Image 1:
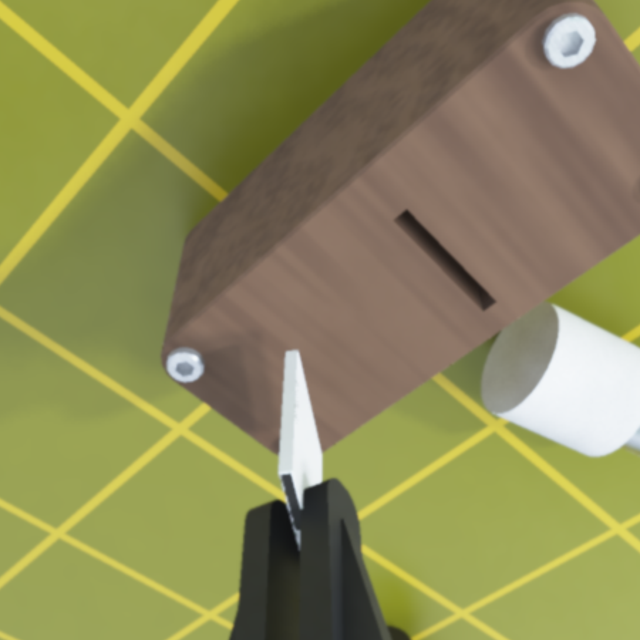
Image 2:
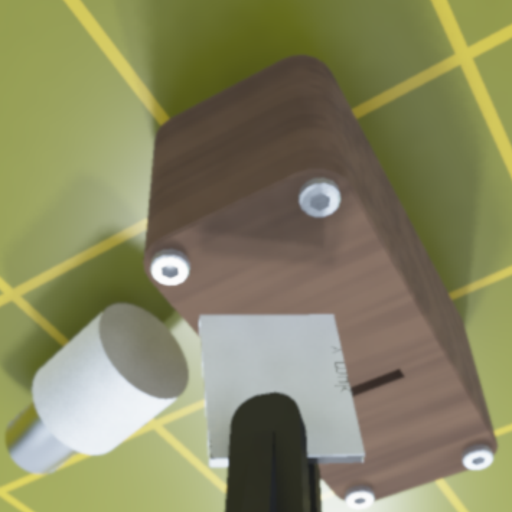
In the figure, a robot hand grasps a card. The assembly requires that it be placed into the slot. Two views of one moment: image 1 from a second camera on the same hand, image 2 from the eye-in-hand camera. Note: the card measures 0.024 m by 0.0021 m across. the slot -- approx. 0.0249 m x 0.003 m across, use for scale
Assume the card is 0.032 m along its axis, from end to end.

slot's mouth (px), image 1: [446, 262]
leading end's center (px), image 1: [304, 404]
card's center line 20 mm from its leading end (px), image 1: [302, 477]
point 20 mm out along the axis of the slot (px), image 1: [461, 332]
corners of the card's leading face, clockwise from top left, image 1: [285, 351], [297, 349], [321, 453], [310, 454]
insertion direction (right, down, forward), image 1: [0.01, -0.69, 0.72]
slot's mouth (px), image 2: [347, 393]
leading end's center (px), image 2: [266, 318]
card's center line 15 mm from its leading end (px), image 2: [275, 380]
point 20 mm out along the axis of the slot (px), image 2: [358, 469]
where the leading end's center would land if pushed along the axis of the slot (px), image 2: [264, 288]
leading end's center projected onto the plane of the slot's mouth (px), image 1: [304, 376]
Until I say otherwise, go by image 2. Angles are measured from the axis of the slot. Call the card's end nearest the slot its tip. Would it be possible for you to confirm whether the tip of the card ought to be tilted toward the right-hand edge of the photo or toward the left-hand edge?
It ought to be tilted toward the right-hand edge.
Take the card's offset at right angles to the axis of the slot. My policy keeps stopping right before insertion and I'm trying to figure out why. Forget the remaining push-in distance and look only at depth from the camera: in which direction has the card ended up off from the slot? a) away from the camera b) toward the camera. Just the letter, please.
b
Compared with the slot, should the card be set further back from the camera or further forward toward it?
Further back
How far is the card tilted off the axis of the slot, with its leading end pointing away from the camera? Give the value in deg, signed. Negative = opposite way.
-1
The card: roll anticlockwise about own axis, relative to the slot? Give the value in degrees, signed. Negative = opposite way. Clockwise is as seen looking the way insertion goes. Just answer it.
-34
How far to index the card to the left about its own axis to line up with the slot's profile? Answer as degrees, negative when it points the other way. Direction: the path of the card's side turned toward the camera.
+34
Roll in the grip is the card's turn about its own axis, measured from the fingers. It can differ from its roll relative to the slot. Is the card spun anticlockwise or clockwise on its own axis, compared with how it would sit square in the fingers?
clockwise
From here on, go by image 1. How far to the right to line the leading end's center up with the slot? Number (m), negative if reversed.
+0.0270
